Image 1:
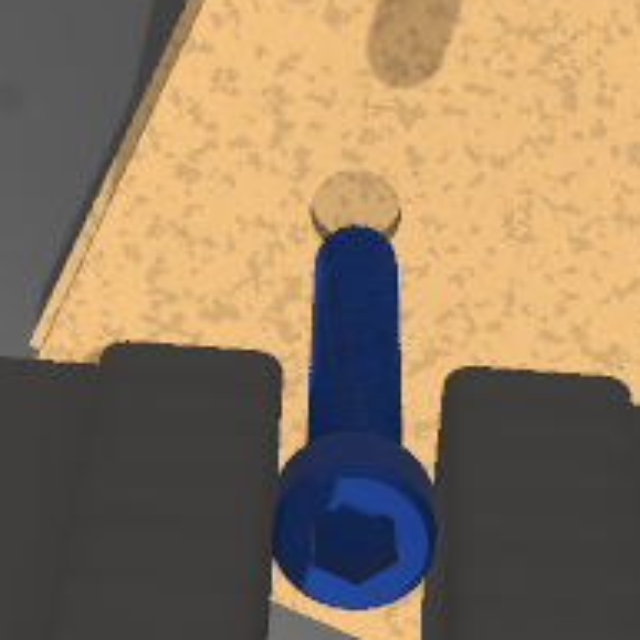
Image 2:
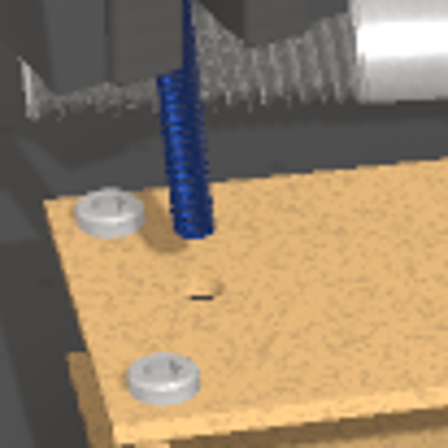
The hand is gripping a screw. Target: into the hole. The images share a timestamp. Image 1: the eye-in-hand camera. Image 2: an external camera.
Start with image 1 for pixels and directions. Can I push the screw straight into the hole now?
Yes. It's lined up and straight, so guide it straight in.

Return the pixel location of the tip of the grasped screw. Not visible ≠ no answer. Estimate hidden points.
(356, 261)

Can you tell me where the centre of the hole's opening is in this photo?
(355, 212)

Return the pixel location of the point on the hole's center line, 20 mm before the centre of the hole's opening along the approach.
(351, 382)

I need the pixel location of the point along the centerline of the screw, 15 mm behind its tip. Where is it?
(354, 399)

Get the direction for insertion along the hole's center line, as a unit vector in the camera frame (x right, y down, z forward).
[0.09, -0.31, 0.95]

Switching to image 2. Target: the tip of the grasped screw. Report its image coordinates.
(194, 230)

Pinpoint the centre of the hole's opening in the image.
(199, 288)

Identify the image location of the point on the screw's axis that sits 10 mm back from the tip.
(183, 131)

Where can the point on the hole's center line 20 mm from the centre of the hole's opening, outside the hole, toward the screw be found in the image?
(176, 91)

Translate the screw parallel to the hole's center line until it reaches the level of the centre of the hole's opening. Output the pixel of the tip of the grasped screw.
(201, 289)

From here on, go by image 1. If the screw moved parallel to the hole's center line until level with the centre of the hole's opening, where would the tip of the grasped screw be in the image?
(357, 214)

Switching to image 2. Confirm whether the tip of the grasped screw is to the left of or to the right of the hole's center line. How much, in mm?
0.1 mm right

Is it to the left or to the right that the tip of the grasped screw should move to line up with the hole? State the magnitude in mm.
0.1 mm left
